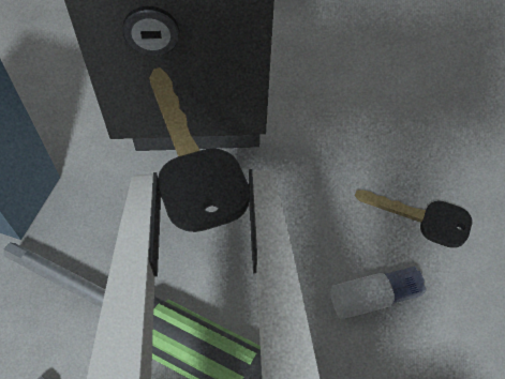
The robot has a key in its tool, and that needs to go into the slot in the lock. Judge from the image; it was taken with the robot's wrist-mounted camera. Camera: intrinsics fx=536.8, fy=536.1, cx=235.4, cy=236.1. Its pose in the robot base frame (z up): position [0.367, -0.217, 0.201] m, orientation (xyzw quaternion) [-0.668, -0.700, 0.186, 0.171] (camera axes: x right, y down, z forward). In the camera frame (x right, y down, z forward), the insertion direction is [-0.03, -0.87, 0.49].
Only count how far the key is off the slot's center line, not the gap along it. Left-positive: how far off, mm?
-3 mm
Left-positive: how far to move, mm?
3 mm
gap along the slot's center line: 0.017 m
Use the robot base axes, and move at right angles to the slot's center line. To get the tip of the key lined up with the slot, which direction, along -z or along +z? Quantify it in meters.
0.001 m -z
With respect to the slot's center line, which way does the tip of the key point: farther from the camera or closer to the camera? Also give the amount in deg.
3° farther
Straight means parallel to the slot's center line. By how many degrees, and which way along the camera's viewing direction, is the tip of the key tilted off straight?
3° away from the camera
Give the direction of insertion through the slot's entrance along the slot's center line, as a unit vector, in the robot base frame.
[-1.00, -0.08, 0.00]
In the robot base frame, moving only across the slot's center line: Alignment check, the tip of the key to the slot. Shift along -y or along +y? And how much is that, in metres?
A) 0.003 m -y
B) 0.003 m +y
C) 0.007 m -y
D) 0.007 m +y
A
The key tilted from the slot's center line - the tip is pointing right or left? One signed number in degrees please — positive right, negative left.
-17
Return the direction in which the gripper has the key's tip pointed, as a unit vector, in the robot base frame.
[-0.92, -0.38, 0.00]
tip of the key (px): [157, 71]
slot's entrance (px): [151, 34]
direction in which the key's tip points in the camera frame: [-0.34, -0.82, 0.46]
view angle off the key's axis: 44°
